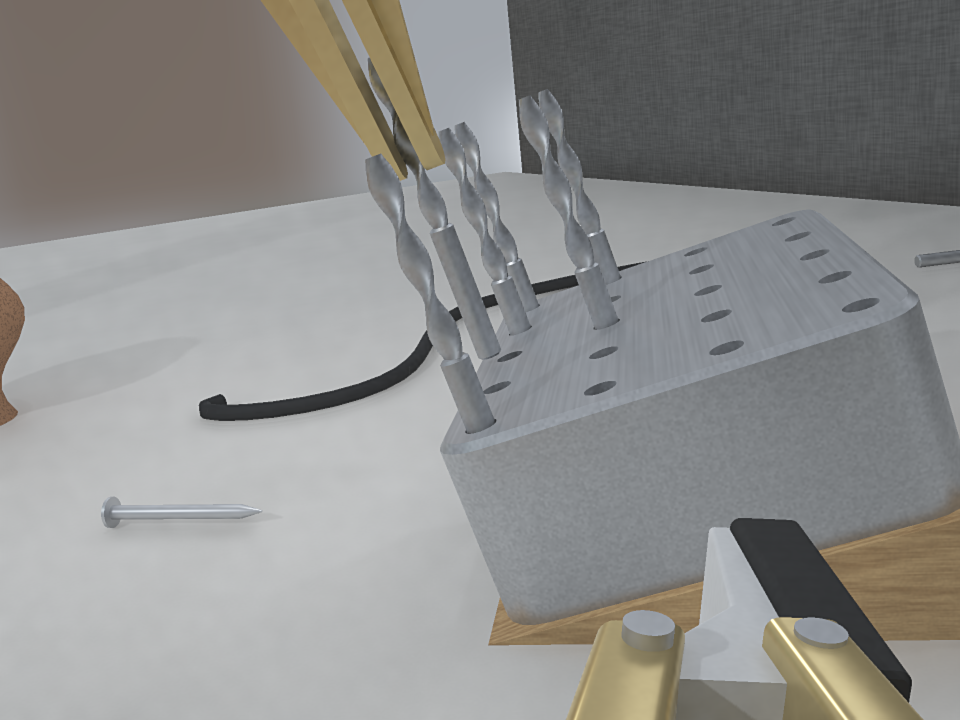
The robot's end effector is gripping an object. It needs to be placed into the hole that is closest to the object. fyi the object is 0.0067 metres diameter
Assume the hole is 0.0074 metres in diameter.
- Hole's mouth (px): (509, 356)
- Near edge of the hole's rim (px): (510, 359)
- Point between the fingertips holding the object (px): (417, 171)
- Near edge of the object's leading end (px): (491, 357)
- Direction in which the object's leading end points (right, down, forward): [0.35, 0.90, 0.24]
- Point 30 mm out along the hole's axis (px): (469, 253)
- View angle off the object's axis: 76°
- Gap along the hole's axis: 0.22 cm
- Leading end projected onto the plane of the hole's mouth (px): (493, 362)

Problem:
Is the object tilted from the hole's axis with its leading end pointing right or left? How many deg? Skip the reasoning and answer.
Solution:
0°

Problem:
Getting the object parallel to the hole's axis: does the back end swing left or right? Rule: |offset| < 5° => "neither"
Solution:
neither

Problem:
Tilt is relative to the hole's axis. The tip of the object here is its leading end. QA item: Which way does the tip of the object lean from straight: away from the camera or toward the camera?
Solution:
The tip leans 2° away from the camera.

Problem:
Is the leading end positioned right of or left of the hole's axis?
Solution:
Left

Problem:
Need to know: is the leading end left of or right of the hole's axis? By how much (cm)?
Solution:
Left, 0.48 cm
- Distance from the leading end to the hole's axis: 0.48 cm
